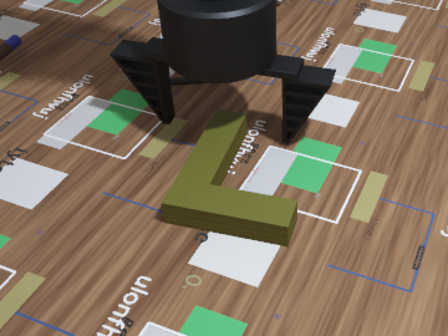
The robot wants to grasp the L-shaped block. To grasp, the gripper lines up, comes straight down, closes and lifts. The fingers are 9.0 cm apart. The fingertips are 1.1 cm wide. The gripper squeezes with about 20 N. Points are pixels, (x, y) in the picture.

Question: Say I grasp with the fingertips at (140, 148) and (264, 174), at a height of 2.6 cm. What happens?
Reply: The fingers miss it, and close on air.
